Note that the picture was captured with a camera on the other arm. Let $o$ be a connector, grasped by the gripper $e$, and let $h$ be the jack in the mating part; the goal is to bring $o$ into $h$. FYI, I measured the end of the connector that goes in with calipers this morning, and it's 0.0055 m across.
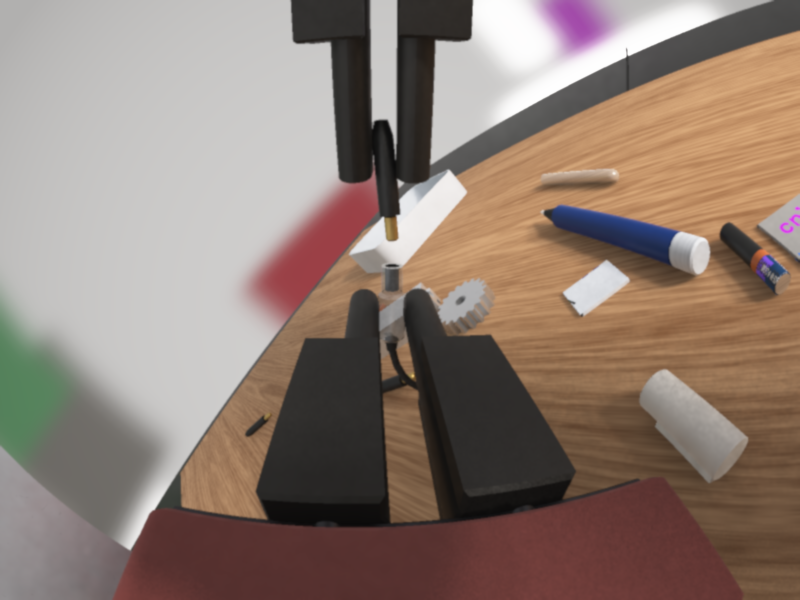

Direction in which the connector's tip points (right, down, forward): [0.09, 0.92, 0.38]
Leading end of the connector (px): x=392, y=240

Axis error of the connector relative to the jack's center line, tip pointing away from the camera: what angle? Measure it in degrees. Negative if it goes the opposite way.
0
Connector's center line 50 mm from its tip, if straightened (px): x=393, y=122
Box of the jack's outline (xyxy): [385, 264, 399, 267]
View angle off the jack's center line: 75°
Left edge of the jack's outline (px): x=385, y=265
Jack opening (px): x=392, y=265
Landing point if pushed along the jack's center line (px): x=392, y=266

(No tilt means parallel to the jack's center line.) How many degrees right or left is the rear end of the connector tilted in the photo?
6° left.

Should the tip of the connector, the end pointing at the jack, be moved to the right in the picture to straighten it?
No
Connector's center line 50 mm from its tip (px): x=381, y=123
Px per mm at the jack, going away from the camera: 0.6
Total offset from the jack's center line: 1.3 mm
